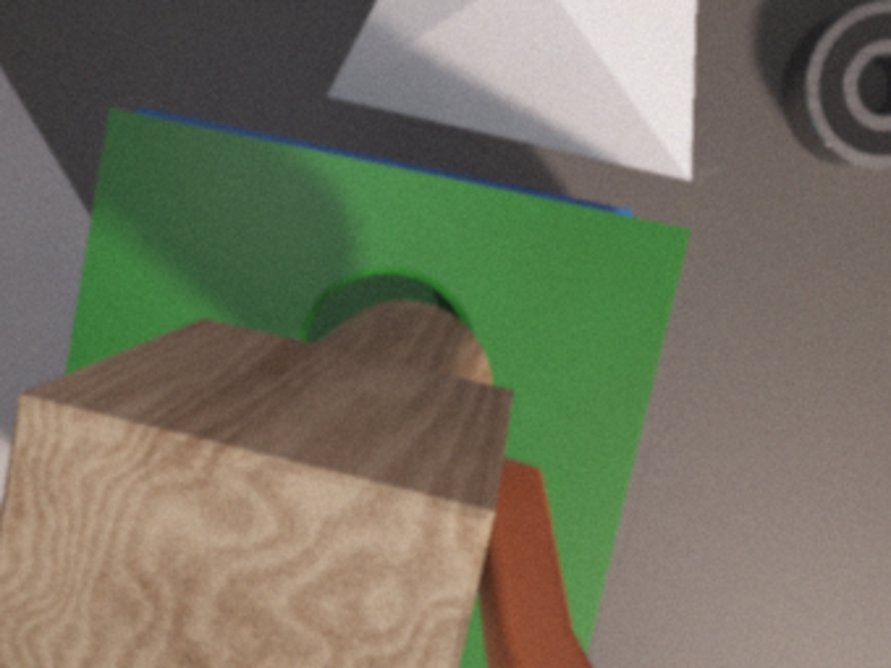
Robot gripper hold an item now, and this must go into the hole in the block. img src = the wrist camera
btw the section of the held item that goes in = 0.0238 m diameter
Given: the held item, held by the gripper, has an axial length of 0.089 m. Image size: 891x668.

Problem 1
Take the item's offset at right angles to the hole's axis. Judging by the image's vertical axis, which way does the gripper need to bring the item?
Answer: Up

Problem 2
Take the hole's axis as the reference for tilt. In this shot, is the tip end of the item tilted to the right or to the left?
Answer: It's tilted to the right.

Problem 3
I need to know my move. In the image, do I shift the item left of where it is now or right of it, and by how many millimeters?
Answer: Left of it, 1.5 mm

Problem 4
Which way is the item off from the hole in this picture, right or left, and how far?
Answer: Right, 1.5 mm

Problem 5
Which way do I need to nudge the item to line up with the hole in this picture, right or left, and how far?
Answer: Left, 1.5 mm
